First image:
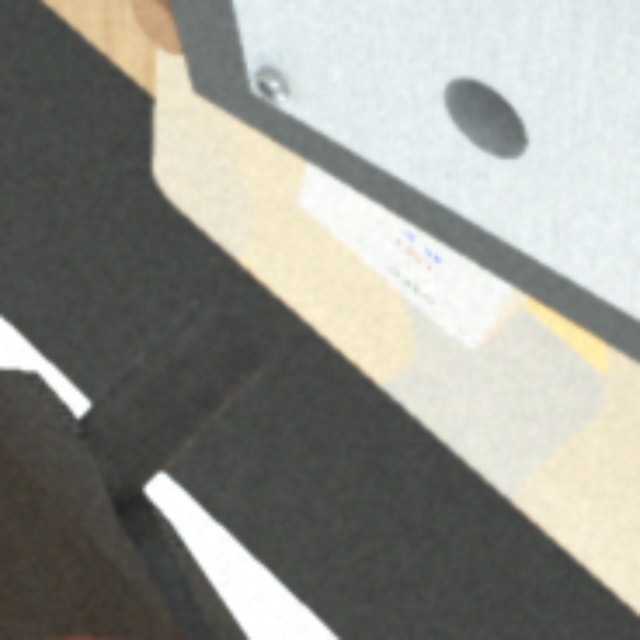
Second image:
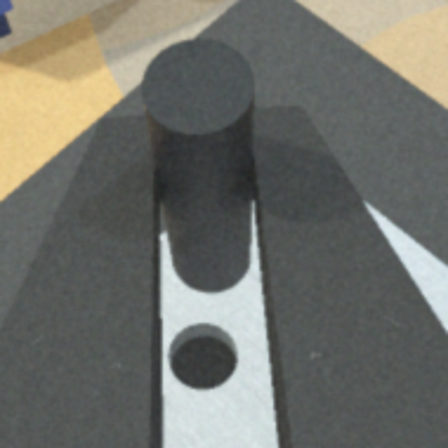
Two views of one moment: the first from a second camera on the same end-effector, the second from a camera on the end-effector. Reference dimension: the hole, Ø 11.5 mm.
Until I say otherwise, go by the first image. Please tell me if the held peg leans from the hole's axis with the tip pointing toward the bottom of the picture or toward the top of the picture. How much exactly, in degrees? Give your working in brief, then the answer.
Tip at [228, 337]
10 mm back along its center line: [162, 401]
If it were straight, that would be at [161, 401]
The difference has a component of 1.6 px toward the bottom of the picture
At about 9.67 px/mm, that's 1.6 / 9.67 = 0.2 mm
Its rear end leans asin(0.2 / 10) = 1° that way, so its tip points toward the top of the picture
Final answer: Up, 1 degree

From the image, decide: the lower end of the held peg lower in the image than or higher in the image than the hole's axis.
Higher
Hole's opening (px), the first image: [485, 118]
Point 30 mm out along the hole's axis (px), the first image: [299, 297]
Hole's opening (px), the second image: [203, 356]
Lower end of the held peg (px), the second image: [211, 256]
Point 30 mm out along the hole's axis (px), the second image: [196, 284]
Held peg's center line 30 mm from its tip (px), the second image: [201, 138]
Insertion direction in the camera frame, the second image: [0.07, 0.44, 0.89]
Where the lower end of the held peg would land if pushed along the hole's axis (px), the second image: [216, 354]
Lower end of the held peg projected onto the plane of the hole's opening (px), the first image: [472, 103]

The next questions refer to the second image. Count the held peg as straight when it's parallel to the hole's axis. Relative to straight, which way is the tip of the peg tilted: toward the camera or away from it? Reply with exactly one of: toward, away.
away

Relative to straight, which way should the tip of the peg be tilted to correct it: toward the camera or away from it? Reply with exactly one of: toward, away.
toward

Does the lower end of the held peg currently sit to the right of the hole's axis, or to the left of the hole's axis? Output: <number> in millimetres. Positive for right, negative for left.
+2.2

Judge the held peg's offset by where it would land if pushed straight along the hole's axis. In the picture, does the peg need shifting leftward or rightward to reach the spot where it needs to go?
It needs shifting leftward.
